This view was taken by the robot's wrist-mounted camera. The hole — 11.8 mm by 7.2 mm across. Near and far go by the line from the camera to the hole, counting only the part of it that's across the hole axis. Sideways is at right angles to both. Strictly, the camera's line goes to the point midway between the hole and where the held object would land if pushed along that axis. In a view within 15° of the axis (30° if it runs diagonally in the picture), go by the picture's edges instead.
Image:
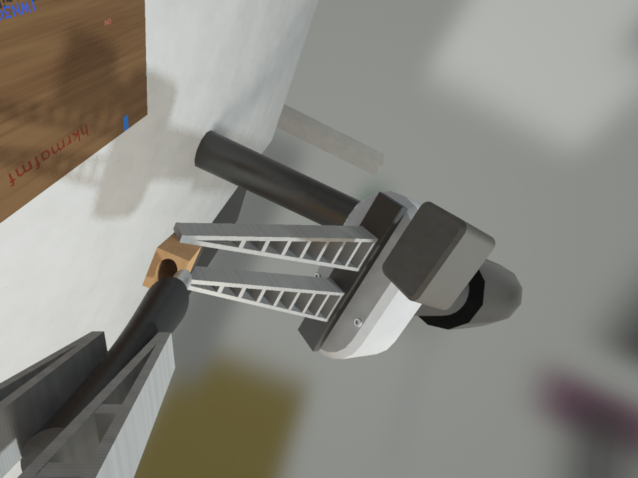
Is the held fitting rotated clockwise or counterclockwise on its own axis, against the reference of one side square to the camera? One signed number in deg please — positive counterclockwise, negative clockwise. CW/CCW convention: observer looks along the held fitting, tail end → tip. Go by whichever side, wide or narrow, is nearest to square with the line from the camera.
6.8
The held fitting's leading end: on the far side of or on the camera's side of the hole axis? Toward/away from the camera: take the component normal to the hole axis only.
Camera's side
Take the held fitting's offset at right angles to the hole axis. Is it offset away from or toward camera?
Toward
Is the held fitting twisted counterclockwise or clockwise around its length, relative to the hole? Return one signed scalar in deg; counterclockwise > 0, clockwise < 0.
-2.0
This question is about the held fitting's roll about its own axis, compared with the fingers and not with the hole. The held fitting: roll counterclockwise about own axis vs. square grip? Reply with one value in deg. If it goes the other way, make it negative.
-29.3
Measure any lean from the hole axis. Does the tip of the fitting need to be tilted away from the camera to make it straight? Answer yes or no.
yes
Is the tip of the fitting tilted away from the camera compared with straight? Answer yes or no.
no
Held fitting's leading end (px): (181, 281)
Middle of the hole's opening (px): (165, 273)
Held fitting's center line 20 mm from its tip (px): (153, 323)
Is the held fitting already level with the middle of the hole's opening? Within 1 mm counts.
No
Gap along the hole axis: 6.1 mm
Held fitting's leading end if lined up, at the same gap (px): (158, 281)
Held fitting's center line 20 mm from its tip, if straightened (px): (155, 316)
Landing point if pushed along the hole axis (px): (188, 272)
